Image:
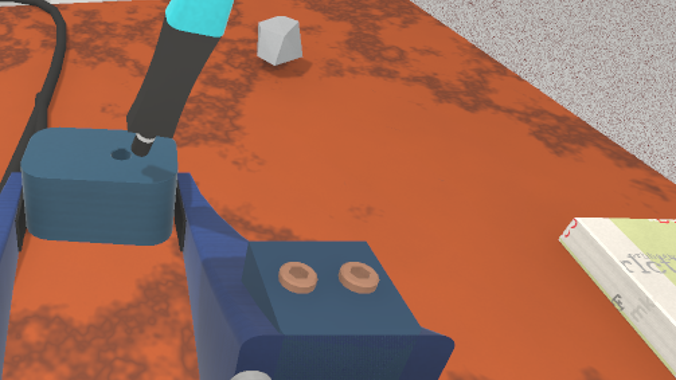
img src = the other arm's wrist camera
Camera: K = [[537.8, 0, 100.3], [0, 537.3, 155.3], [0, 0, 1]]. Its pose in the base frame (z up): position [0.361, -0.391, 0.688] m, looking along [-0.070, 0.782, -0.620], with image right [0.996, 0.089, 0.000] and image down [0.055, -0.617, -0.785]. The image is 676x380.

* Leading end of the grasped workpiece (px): (139, 150)
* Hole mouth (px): (121, 154)
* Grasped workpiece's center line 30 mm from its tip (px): (194, 21)
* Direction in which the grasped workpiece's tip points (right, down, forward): [-0.23, 0.66, 0.71]
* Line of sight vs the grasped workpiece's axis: 47°
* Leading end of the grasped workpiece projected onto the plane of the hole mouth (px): (138, 168)
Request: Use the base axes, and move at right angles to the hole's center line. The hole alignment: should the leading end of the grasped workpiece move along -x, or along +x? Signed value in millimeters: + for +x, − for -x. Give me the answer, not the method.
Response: -3.8
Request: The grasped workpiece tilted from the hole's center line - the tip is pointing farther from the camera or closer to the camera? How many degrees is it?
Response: Farther, 14°
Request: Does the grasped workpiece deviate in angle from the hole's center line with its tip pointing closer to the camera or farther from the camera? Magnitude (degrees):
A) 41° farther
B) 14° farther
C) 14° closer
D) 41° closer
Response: B
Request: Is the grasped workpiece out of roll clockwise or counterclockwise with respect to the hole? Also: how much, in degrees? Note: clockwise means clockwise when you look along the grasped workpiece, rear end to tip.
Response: Unclear from this view: probably between 3° counterclockwise and 32° counterclockwise. I'd look again from closer, or from another side.
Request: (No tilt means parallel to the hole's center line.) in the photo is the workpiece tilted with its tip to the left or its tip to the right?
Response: left
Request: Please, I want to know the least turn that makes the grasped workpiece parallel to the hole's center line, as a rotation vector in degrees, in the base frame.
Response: [-14, -15, 2]
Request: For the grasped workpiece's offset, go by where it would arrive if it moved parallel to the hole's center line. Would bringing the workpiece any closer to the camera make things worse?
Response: Yes
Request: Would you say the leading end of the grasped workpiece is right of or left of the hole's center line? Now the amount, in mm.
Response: Right, 3.7 mm
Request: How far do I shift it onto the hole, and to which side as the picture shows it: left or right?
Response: 3.7 mm to the left
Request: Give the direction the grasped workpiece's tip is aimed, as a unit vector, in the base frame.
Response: [-0.25, 0.13, -0.96]
